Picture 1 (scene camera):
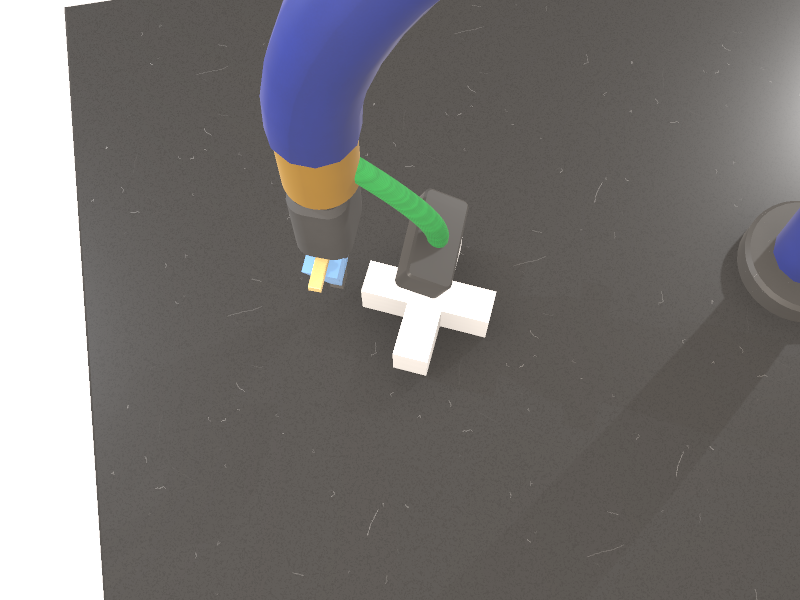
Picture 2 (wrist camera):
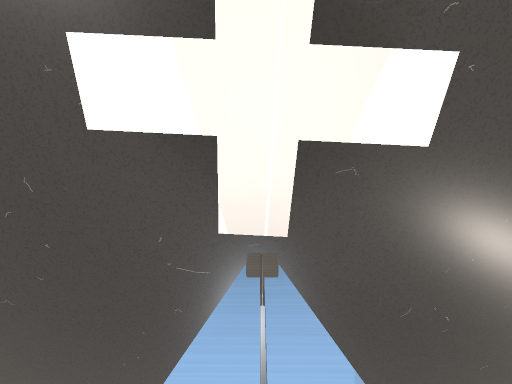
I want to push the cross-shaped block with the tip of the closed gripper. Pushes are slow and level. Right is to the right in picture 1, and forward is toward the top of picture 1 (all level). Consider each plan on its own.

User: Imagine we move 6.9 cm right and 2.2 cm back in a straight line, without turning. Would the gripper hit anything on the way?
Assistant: Yes.

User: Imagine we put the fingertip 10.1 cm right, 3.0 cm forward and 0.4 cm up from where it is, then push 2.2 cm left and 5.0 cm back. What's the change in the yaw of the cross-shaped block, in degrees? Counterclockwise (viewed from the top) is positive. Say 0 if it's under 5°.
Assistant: -19

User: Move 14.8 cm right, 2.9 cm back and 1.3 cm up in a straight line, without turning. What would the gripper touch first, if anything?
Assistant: The cross-shaped block

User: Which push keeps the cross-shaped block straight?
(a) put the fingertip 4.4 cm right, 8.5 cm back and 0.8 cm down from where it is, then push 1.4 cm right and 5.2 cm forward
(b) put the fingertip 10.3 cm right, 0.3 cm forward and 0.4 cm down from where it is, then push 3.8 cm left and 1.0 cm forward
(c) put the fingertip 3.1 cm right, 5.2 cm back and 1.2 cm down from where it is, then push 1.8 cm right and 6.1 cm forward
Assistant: (a)

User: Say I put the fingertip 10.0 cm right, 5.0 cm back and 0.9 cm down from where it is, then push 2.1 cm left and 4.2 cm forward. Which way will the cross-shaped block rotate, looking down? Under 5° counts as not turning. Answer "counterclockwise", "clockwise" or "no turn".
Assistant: counterclockwise

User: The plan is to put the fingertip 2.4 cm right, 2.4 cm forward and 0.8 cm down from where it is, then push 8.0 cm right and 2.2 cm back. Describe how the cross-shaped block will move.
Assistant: It slides, and turns clockwise by about 45° (seen from above).

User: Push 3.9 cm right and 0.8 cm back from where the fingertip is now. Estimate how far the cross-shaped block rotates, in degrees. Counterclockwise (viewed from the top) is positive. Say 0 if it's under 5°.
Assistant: 0

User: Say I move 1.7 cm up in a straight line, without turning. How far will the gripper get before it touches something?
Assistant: All the way

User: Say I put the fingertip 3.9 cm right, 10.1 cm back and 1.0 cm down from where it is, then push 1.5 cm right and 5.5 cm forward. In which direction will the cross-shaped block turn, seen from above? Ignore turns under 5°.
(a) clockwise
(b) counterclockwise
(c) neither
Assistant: c

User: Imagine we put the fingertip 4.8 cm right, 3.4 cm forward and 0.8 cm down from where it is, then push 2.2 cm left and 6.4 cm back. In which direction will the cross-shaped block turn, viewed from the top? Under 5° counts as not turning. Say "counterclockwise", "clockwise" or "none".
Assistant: counterclockwise

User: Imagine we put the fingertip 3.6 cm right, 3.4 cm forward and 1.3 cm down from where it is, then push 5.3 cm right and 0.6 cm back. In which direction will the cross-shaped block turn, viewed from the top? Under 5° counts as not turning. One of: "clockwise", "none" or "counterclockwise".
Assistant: clockwise

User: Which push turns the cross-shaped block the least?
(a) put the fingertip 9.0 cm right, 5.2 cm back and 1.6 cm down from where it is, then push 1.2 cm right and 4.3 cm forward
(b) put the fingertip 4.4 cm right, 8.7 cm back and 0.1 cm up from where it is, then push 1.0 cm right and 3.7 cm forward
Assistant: (b)

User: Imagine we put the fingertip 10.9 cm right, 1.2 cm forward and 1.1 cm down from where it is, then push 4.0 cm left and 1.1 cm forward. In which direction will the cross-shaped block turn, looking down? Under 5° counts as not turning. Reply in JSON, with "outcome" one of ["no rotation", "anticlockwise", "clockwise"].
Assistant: {"outcome": "anticlockwise"}

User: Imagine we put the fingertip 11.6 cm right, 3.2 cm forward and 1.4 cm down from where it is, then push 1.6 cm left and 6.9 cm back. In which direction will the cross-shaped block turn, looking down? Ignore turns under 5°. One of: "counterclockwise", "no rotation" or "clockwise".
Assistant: clockwise

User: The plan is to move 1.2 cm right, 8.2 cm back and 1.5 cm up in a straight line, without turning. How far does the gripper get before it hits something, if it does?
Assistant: All the way

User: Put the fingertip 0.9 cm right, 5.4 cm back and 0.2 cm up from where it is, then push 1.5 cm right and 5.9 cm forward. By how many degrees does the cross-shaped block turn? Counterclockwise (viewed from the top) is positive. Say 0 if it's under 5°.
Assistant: -24

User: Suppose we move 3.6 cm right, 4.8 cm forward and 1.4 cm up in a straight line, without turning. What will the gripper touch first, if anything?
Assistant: Nothing
